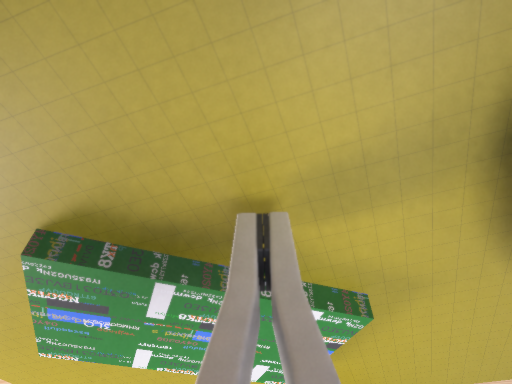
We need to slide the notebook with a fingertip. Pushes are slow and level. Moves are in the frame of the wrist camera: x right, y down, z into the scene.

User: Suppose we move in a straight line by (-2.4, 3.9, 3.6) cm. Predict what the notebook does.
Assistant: It slides along with almost no turn.
